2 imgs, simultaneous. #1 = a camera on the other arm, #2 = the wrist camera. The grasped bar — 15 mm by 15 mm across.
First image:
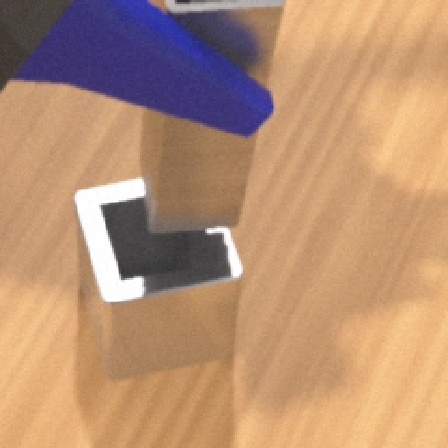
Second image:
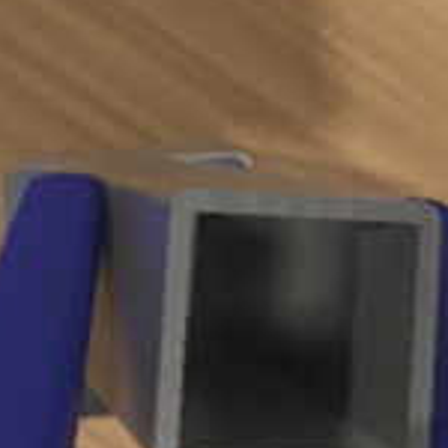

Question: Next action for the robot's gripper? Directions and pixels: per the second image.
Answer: Swing the grasped bar's rear end 8° left, pivoting on its tip. Turn it 8° counterclockwise, as seen from its rear end. Shift the grasped bar 1 mm right and 5 mm down in the image. Then slide it straight in.
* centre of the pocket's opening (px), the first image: (157, 232)
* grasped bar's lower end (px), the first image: (189, 190)
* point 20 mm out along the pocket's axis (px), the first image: (158, 152)
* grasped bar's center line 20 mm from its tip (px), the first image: (198, 118)
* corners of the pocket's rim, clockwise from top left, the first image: (97, 204), (192, 185), (217, 262), (120, 282)
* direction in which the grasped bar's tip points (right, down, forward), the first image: [-0.05, 0.31, 0.95]
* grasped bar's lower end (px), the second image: (126, 241)
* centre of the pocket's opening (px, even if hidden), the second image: (132, 288)
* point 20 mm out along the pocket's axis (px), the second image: (140, 323)
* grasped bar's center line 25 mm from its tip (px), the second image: (185, 273)
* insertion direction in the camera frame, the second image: [-0.05, 0.05, 1.00]
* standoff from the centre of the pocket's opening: 9 mm
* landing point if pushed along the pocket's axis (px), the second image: (124, 230)
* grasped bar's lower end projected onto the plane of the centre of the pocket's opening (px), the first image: (187, 224)
